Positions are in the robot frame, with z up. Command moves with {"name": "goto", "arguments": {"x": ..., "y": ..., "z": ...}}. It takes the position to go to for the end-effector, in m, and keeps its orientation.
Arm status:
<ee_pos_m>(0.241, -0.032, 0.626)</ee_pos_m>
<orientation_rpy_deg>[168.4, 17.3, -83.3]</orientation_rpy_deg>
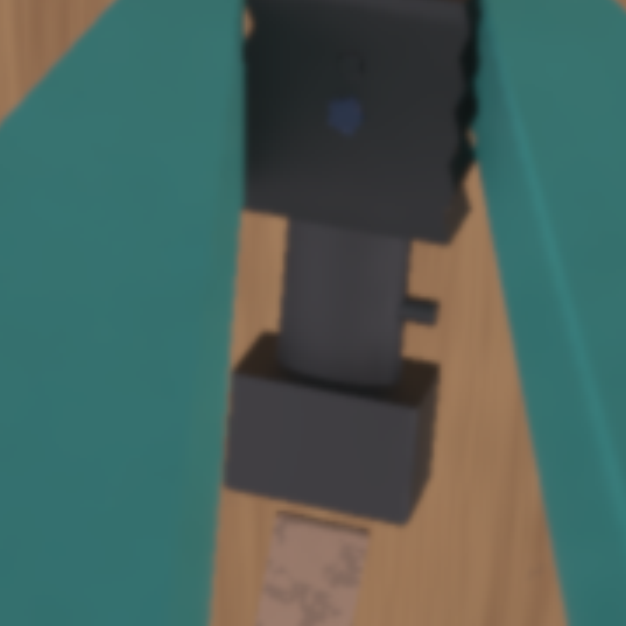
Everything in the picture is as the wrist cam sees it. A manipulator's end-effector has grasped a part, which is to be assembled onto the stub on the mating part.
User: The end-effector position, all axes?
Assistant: (0.241, -0.032, 0.626)
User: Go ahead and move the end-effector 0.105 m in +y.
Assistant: {"name": "goto", "arguments": {"x": 0.241, "y": 0.073, "z": 0.626}}
